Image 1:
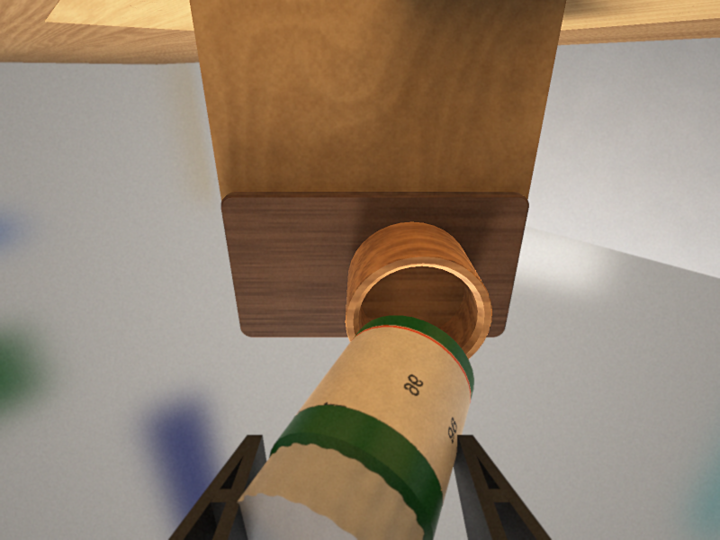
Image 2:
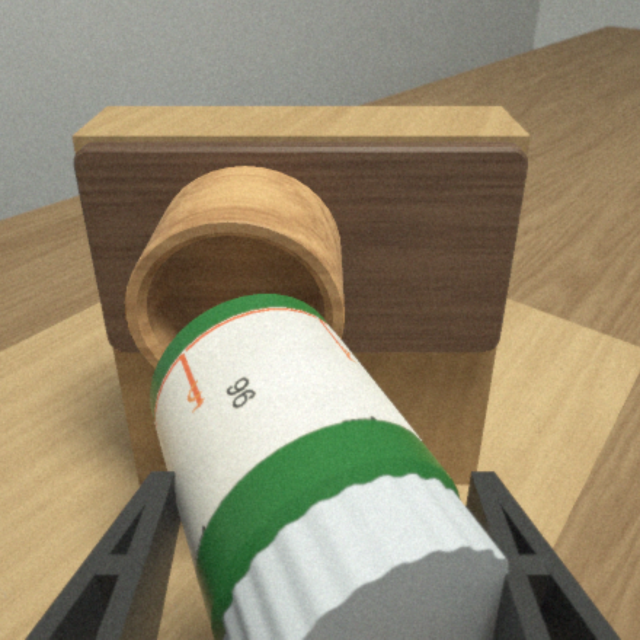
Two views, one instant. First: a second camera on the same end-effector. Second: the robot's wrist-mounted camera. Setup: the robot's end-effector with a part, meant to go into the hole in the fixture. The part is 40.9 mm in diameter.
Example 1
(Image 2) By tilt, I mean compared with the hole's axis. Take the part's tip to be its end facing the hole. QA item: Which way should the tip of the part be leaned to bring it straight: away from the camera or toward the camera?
The tip should be leaned 7° toward the camera.
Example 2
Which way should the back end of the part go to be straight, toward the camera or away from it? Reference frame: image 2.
Away from the camera, by 7°.
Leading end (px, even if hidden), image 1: (411, 365)
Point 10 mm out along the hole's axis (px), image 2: (229, 344)
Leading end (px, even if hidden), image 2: (245, 373)
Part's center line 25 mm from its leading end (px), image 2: (287, 454)
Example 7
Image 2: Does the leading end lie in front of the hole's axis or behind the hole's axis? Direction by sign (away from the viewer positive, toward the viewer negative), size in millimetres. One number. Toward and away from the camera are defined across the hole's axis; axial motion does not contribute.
-3
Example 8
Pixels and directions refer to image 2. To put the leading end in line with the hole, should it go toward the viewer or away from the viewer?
Away
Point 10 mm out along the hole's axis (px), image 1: (422, 338)
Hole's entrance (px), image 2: (235, 319)
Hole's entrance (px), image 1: (418, 322)
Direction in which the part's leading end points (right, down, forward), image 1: [0.41, -0.43, 0.80]
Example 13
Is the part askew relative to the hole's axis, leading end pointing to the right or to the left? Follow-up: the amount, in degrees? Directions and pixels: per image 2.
Left, 23°
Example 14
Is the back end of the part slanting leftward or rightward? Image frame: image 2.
It slants rightward.
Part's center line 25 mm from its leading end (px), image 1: (383, 422)
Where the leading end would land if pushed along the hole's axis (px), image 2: (255, 312)
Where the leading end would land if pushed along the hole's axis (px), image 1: (404, 326)
